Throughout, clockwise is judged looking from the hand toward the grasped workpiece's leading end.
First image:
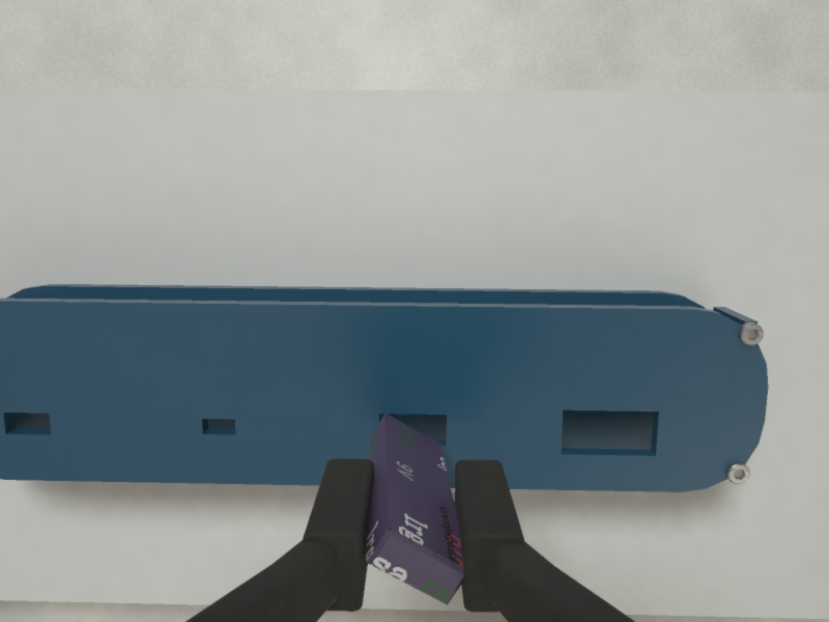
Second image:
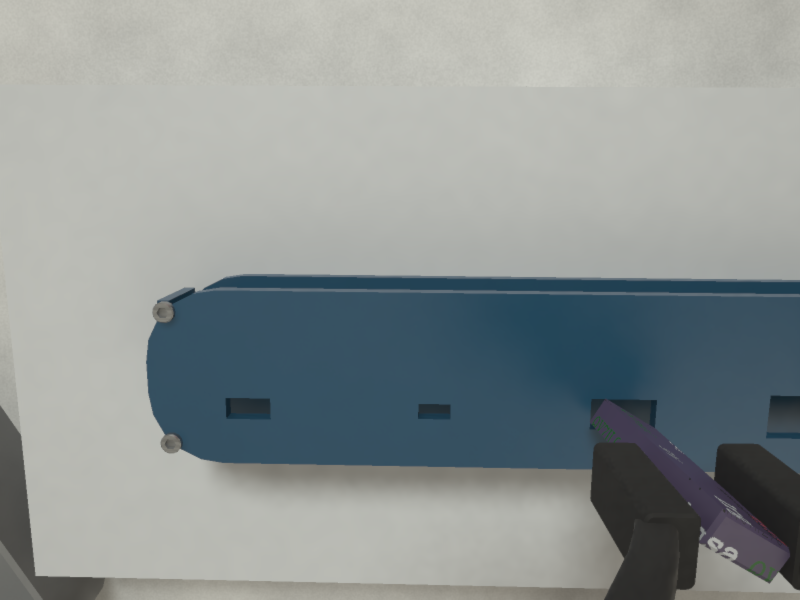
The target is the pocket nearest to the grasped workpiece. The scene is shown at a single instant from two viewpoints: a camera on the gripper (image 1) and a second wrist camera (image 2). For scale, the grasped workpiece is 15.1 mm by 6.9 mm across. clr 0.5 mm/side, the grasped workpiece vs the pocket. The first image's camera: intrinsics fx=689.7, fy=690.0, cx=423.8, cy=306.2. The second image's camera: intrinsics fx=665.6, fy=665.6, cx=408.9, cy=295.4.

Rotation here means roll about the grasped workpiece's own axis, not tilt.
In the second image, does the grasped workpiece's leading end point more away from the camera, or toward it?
Away
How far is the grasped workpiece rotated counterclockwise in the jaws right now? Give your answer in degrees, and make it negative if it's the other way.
-31
